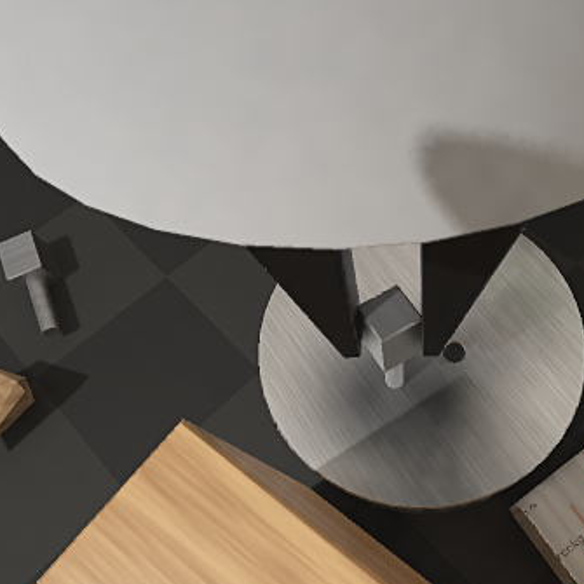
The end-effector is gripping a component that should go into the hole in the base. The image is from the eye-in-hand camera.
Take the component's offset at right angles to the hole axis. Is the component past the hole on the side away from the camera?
No

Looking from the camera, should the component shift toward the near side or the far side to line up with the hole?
Far side

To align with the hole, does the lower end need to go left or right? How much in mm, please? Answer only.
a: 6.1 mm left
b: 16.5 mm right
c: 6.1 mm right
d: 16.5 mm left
b

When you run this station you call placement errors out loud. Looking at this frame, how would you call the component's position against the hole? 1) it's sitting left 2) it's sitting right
1

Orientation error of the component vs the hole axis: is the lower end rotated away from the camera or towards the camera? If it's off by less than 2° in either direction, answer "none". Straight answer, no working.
towards

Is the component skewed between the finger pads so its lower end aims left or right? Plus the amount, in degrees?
1° left

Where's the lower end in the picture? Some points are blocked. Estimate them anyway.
(394, 380)

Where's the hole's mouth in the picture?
(454, 351)

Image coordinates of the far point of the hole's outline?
(454, 341)

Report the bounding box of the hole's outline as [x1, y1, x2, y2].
[443, 341, 465, 361]

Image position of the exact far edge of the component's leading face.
(395, 371)

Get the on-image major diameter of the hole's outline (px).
21

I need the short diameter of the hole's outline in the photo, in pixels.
20

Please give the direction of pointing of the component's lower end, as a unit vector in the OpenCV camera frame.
[-0.01, 0.50, 0.87]

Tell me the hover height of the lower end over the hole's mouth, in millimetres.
0.4

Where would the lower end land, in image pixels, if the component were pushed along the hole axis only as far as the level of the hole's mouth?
(394, 380)

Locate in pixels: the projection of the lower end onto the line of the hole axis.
(454, 351)

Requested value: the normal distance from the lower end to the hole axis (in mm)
18.8
